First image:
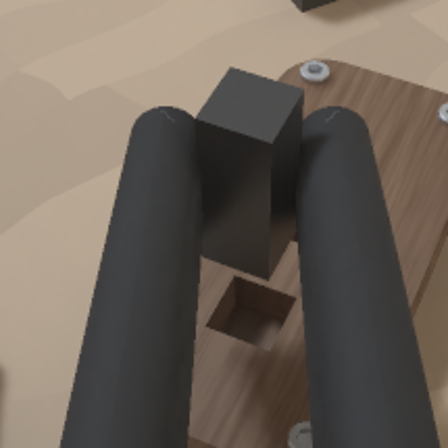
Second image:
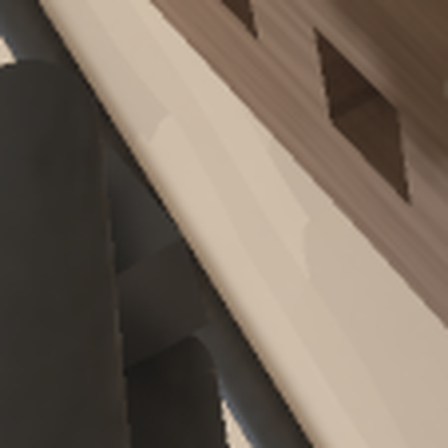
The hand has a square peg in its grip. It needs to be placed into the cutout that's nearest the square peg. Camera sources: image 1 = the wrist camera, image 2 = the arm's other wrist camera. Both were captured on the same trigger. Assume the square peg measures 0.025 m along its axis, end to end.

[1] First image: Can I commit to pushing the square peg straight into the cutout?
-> Yes. It's lined up and straight, so slide it straight in.
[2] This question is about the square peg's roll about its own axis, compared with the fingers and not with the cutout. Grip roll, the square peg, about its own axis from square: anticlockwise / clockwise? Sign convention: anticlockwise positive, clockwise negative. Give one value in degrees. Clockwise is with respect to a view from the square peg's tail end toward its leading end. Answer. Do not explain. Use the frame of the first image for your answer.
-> -24
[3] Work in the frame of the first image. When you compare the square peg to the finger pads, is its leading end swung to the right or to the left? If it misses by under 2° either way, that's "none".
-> none
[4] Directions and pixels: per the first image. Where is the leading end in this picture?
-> [250, 243]
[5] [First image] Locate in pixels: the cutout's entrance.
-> [251, 312]
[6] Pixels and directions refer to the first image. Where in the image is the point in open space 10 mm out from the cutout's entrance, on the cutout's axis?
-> [251, 270]
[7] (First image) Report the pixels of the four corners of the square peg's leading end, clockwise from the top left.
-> [232, 206], [297, 229], [268, 281], [202, 257]
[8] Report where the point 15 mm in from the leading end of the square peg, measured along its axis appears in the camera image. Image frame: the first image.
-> [250, 166]
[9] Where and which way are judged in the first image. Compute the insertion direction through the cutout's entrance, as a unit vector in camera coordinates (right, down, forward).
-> [0.00, 0.72, 0.70]
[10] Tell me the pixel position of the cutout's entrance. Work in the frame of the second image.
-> [362, 116]
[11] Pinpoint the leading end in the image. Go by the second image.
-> [160, 236]
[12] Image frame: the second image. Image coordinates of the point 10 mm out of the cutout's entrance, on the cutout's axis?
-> [237, 189]
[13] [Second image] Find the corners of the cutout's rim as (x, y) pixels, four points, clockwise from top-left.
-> [312, 24], [397, 109], [411, 207], [330, 122]
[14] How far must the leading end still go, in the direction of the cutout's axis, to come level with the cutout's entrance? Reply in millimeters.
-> 16 mm
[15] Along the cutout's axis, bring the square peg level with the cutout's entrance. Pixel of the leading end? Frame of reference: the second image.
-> [362, 118]
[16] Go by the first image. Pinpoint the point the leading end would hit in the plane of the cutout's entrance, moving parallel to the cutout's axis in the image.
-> [250, 311]
